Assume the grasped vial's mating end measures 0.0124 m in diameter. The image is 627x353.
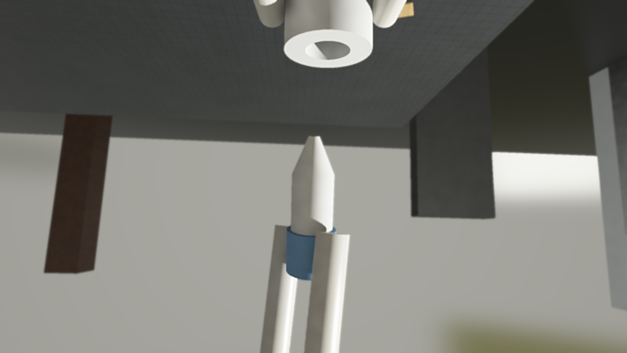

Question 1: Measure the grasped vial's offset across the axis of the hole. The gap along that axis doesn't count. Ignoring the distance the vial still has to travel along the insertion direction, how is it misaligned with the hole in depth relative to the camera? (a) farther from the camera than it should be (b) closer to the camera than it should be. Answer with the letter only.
b

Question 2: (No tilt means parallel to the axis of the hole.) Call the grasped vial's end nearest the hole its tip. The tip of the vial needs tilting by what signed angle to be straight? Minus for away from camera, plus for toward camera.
-13°

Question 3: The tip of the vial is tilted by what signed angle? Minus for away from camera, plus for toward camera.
+13°
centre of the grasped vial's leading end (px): (314, 136)
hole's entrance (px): (327, 50)
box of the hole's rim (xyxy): [305, 40, 350, 59]
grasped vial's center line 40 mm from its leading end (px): (310, 268)
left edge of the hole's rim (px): (305, 50)
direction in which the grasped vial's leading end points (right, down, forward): [0.03, -0.99, -0.15]
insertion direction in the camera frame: [0.01, -1.00, 0.08]
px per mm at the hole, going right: 3.3
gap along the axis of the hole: 26.5 mm
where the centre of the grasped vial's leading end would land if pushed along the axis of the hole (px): (315, 47)
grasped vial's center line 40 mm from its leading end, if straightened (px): (312, 277)
